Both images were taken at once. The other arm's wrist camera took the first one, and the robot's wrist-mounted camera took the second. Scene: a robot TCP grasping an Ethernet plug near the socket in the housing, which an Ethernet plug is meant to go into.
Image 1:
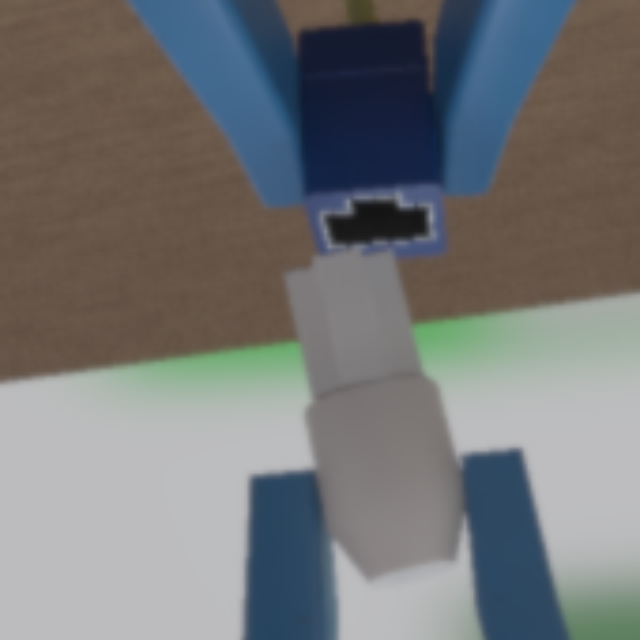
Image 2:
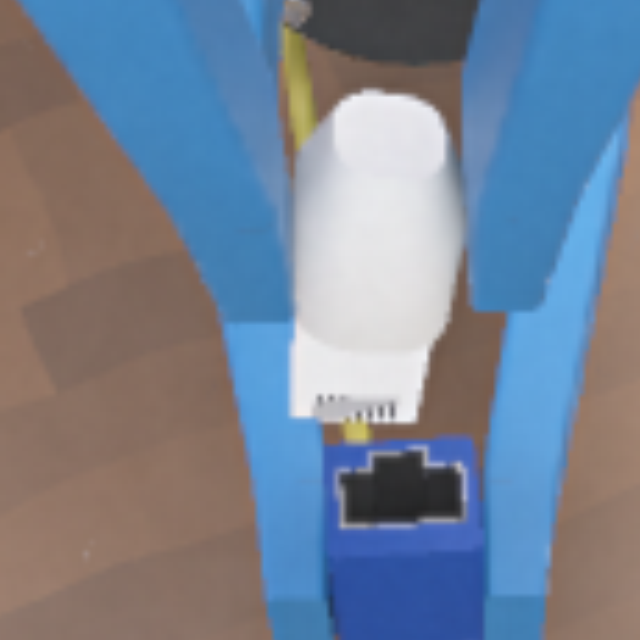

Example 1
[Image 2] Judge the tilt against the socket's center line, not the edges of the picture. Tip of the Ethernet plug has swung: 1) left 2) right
1
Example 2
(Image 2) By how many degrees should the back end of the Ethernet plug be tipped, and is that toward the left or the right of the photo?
9°, toward the left.
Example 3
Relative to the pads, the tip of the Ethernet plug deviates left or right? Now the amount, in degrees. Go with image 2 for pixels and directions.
8 degrees left
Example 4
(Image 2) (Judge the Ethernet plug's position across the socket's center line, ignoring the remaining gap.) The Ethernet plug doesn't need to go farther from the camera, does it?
No, it doesn't.
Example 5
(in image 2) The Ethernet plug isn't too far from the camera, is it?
Yes, it is.
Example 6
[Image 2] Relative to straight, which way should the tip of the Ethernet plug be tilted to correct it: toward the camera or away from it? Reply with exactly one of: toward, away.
toward
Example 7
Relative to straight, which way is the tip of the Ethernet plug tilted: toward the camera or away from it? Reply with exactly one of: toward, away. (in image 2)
away
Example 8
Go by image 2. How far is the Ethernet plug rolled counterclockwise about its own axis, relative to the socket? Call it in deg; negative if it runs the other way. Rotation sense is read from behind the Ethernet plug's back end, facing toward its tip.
-1
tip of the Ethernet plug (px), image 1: [341, 272]
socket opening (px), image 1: [378, 226]
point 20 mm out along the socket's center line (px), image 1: [389, 382]
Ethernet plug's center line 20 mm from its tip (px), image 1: [382, 446]
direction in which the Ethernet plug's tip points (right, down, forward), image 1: [-0.25, -0.93, 0.27]
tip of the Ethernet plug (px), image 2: [352, 394]
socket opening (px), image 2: [402, 495]
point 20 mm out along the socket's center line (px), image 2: [391, 351]
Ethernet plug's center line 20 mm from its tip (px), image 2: [373, 253]
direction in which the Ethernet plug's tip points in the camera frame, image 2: [-0.21, 0.47, 0.86]
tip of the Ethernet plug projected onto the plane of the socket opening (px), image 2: [359, 456]
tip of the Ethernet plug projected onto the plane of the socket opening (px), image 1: [337, 202]
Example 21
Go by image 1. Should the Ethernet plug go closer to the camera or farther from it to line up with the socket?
Farther
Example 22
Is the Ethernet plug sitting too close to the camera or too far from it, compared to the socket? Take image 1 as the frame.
Too close
